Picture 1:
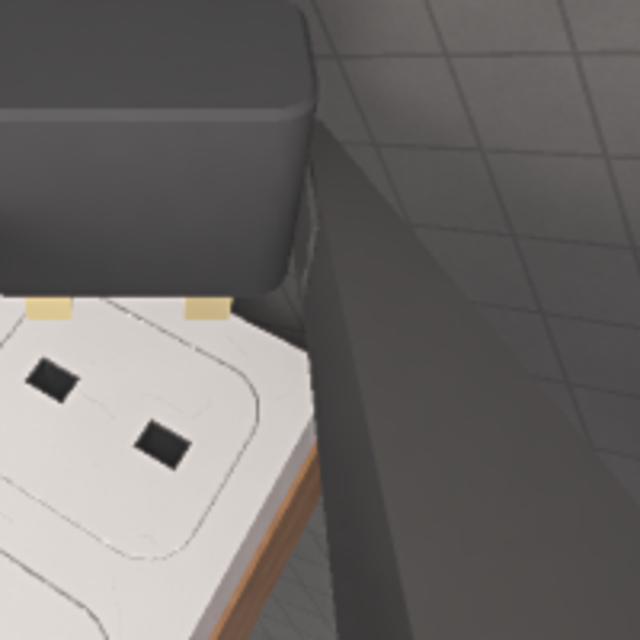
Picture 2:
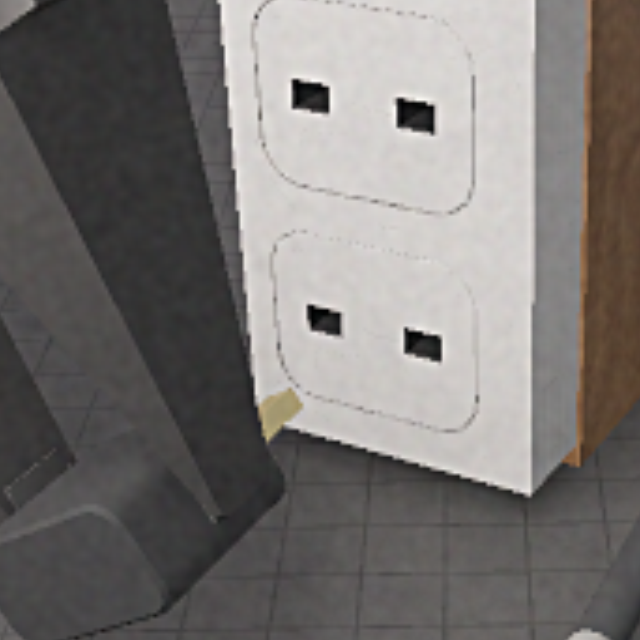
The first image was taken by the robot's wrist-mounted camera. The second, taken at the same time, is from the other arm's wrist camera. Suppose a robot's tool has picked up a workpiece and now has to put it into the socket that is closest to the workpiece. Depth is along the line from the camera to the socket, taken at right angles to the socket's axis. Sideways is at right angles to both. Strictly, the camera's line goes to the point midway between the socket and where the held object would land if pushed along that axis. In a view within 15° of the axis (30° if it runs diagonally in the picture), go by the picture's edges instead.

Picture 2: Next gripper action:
Tilt the workpiece's back end 3° up in the image and 3° toward the camera, pivoting on its tip. Turn it 32° clockwise, as seen from its back end. Move the workpiece 3 mm down in the image and 4 mm toward the camera. Then guide it straight in.
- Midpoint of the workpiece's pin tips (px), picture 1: [127, 309]
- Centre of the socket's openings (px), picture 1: [106, 411]
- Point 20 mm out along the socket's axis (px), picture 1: [99, 352]
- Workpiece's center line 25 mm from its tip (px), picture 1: [127, 196]
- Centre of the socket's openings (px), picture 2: [373, 333]
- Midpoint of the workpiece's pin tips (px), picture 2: [247, 416]
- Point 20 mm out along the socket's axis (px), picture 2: [316, 379]
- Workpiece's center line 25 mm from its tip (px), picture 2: [161, 493]
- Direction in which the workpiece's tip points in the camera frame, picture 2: [0.45, -0.50, 0.74]
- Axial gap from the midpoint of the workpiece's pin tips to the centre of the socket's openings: 35 mm
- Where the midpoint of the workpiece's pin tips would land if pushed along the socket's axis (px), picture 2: [351, 332]
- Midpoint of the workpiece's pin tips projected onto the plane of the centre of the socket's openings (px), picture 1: [135, 420]
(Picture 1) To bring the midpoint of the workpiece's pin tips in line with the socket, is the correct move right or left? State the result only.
Left
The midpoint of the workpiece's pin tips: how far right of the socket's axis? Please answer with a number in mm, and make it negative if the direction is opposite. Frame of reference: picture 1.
5
